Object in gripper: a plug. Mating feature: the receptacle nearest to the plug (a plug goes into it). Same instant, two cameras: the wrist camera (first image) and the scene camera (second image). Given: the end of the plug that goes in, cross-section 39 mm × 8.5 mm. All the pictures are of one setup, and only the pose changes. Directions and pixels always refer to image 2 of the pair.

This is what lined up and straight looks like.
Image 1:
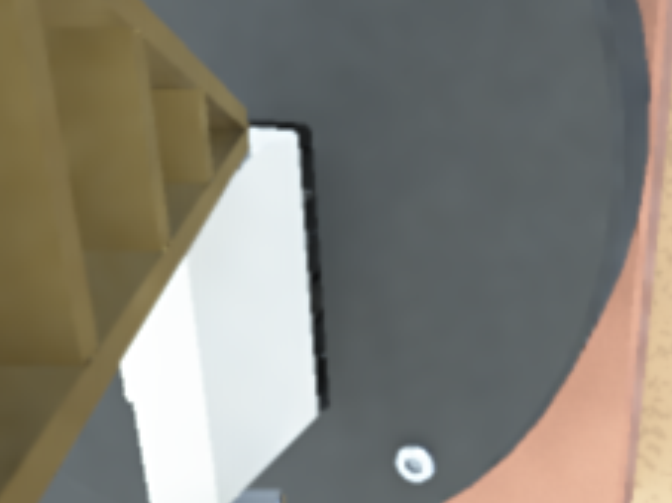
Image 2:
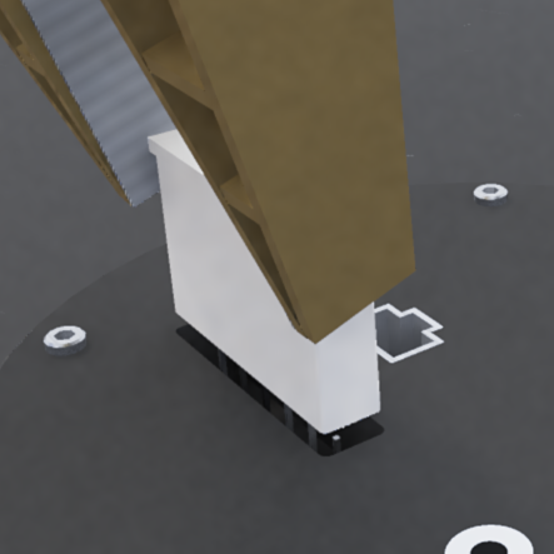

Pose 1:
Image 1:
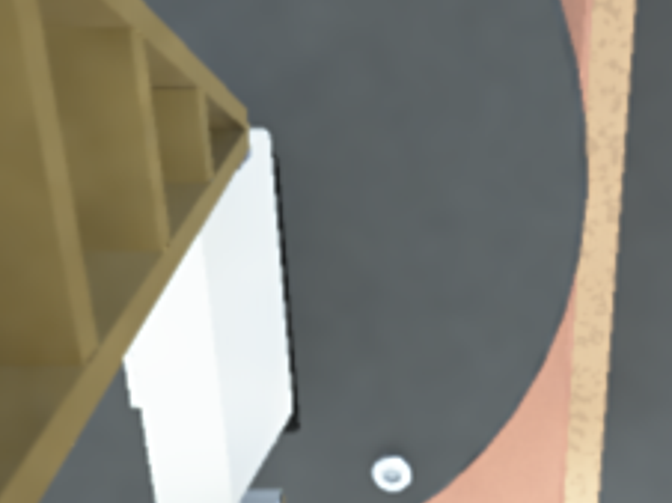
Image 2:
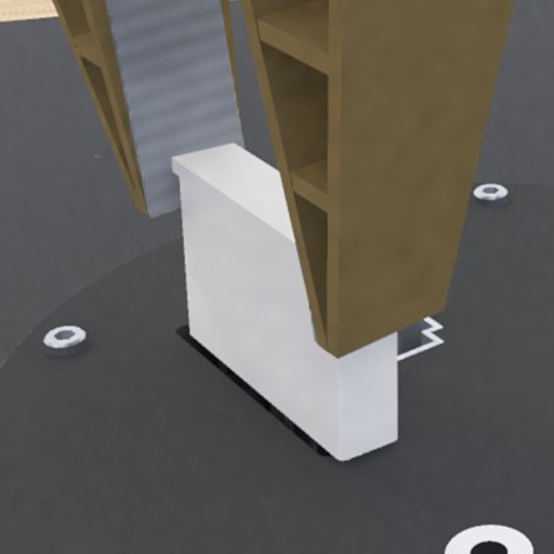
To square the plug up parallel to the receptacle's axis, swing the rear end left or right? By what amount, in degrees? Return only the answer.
left, 2.5 degrees
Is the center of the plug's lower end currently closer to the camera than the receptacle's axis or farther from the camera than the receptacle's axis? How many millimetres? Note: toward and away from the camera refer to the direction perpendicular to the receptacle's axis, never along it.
closer, 3 mm
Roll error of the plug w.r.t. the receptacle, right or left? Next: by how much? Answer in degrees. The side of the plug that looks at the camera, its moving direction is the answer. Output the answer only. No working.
0.0 degrees
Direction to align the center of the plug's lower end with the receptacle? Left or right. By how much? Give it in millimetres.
left, 2 mm
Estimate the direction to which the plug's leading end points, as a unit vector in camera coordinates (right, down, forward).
[-0.04, 0.91, 0.40]

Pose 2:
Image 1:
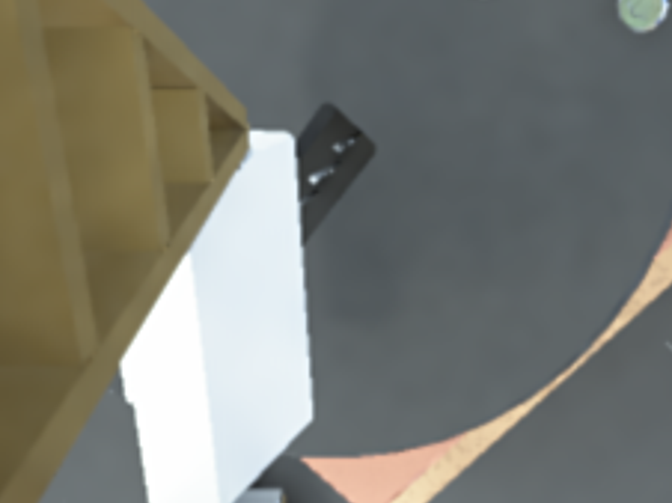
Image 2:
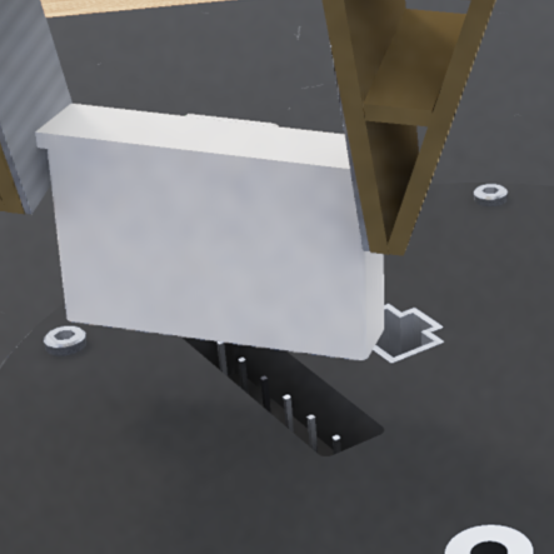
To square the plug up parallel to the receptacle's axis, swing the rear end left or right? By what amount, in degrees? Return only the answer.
left, 2.2 degrees
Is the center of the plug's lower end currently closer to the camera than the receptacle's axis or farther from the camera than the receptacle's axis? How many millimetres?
closer, 3 mm
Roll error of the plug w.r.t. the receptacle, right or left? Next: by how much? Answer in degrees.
right, 40.1 degrees
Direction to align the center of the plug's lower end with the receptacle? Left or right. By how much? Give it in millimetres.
right, 5 mm
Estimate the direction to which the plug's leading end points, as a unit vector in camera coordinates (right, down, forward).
[-0.04, 0.90, 0.44]

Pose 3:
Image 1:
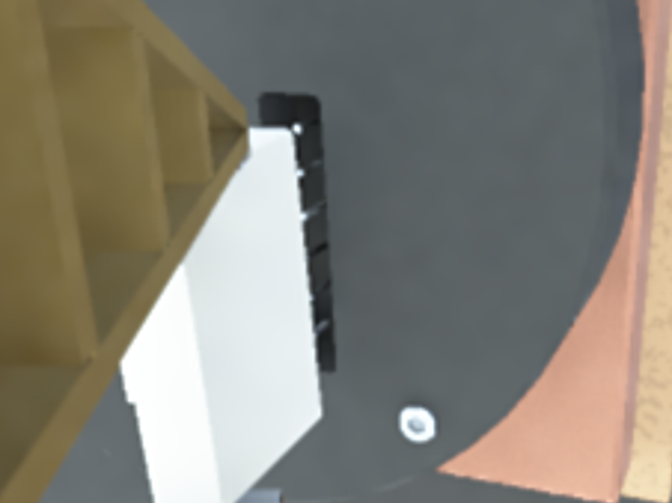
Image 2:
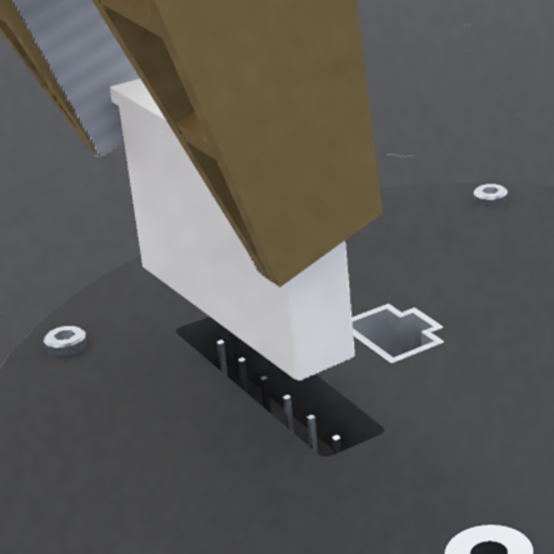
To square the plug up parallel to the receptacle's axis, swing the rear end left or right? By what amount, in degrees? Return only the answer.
right, 0.7 degrees
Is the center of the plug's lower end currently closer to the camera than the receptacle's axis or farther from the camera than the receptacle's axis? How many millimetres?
farther, 1 mm
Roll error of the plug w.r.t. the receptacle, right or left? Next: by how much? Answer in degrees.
right, 1.9 degrees
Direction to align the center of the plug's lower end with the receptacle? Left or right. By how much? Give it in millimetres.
right, 3 mm
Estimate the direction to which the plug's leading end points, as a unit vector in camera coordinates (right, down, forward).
[0.01, 0.90, 0.44]
